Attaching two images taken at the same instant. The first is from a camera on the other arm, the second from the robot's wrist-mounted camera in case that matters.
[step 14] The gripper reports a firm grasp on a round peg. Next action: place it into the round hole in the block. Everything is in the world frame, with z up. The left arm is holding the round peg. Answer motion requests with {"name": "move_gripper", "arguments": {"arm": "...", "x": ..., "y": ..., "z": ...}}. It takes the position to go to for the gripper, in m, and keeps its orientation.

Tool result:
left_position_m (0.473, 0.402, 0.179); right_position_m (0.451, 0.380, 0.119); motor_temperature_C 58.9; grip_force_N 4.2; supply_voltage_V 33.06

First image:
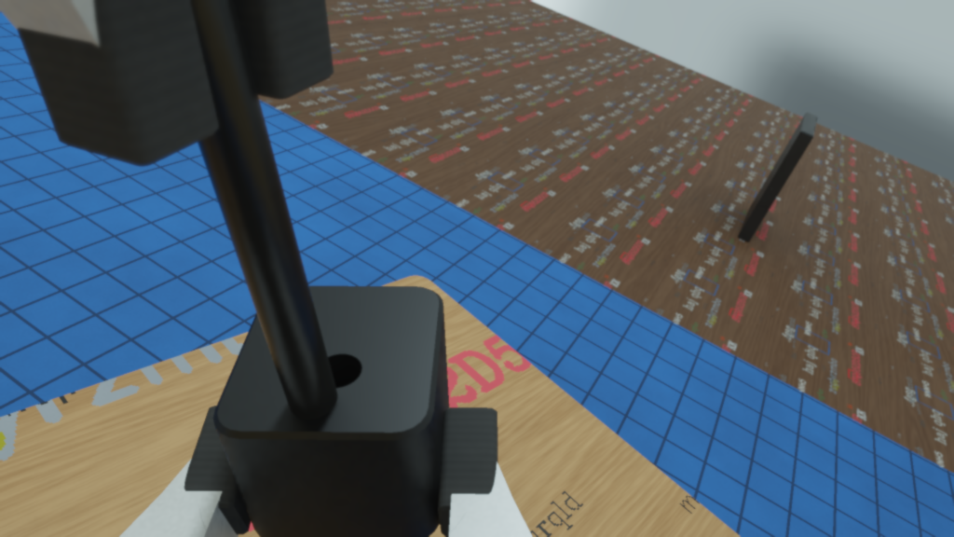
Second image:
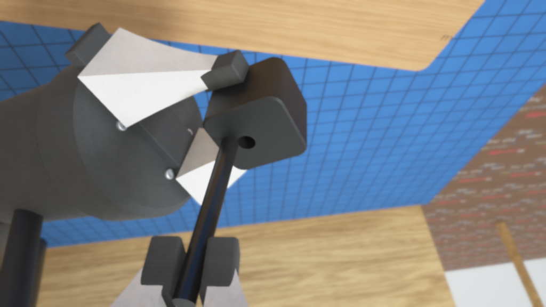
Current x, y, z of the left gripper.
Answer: (0.473, 0.402, 0.179)
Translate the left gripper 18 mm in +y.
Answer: {"name": "move_gripper", "arguments": {"arm": "left", "x": 0.473, "y": 0.420, "z": 0.179}}
